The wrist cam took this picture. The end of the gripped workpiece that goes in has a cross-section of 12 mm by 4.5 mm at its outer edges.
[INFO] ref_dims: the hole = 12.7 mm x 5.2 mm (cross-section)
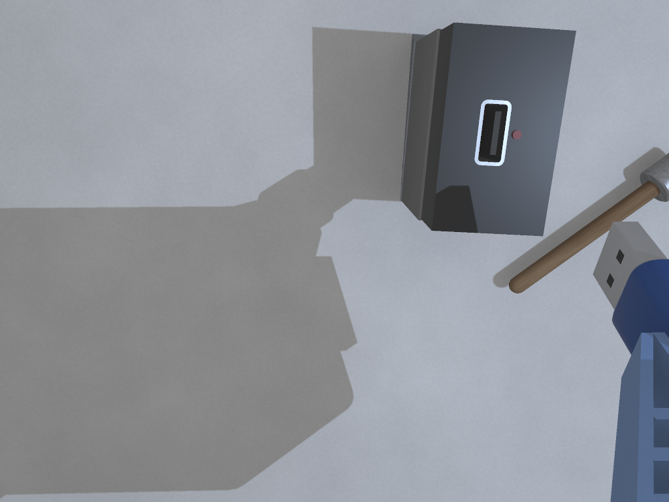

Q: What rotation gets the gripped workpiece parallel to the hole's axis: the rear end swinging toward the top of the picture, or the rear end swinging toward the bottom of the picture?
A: up
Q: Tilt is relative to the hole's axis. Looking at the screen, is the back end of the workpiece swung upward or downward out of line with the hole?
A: downward
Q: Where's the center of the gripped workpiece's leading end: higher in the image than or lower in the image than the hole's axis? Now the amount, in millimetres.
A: lower, 13 mm
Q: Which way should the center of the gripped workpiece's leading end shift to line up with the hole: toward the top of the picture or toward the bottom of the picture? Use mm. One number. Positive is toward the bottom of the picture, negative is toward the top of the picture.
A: -13
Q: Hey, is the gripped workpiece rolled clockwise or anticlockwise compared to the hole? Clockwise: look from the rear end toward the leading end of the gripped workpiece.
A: anticlockwise
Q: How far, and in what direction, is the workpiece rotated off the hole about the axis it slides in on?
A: 4 degrees counterclockwise
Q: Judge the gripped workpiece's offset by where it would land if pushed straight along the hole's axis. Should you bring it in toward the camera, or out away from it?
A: In toward the camera
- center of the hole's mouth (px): (492, 133)
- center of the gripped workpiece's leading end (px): (614, 248)
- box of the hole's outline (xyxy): [477, 103, 508, 162]
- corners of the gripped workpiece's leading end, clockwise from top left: (612, 220), (638, 220), (616, 274), (591, 274)
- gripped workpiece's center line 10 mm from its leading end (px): (639, 285)
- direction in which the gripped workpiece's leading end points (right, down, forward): [-0.01, -0.61, 0.79]
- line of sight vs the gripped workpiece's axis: 46°
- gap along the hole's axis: 31 mm
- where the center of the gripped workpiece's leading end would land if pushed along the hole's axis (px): (543, 214)
